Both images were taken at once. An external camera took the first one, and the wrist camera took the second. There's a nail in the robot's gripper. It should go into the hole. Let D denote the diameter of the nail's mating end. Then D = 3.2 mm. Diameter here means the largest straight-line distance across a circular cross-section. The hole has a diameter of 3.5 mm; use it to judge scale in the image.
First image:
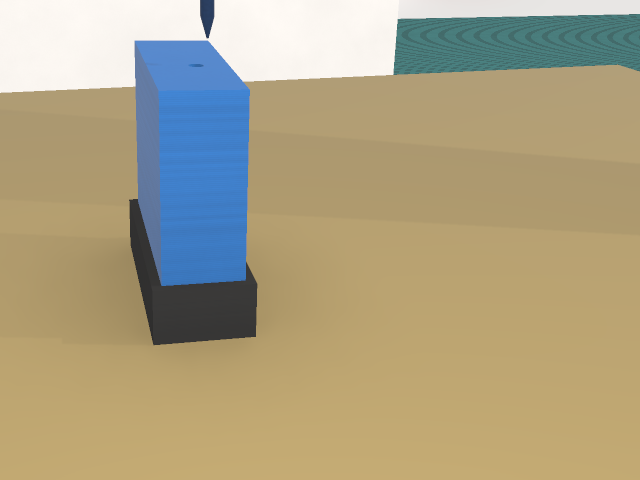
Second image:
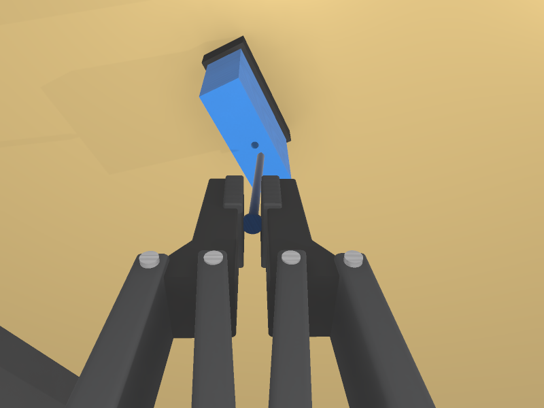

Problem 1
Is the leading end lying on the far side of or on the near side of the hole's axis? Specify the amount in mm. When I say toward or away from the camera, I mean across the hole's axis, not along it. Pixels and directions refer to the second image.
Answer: 0 mm

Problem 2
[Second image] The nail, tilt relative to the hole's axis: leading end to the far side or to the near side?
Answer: Far side

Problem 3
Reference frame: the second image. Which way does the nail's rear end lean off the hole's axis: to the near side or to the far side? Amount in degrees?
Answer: 8 deg to the near side

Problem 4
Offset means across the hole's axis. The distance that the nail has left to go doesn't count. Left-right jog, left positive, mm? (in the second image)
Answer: 3 mm

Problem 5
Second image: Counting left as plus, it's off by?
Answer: -3 mm

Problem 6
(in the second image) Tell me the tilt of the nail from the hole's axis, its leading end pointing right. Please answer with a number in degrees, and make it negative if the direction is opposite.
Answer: 3

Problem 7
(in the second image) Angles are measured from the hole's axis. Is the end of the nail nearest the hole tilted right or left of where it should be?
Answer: right

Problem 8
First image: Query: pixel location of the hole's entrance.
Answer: [196, 65]

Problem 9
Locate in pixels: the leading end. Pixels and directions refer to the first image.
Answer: [207, 38]

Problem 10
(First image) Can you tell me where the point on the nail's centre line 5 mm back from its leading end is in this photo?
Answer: [207, 15]

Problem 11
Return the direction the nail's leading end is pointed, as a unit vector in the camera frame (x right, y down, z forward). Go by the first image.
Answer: [-0.02, 0.97, 0.23]

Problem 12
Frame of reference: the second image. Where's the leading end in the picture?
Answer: [261, 152]

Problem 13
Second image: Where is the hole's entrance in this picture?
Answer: [254, 145]

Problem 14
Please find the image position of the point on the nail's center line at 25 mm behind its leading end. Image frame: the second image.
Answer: [258, 174]

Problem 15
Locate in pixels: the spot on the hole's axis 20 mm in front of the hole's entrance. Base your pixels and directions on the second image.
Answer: [254, 167]

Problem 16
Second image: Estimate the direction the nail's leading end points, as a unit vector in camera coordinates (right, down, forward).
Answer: [0.02, -0.44, 0.90]

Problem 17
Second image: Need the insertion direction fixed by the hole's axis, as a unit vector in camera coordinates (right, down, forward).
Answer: [-0.03, -0.57, 0.82]

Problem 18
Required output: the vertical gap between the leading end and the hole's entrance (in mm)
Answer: 6

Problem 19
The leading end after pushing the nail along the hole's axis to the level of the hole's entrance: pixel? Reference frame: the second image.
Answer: [261, 145]

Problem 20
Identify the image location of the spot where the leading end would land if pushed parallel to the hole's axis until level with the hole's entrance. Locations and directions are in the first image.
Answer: [207, 66]

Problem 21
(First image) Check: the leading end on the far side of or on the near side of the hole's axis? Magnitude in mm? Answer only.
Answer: 1 mm to the near side

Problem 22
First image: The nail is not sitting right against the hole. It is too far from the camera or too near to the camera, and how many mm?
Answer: Too near to the camera, by 1 mm.
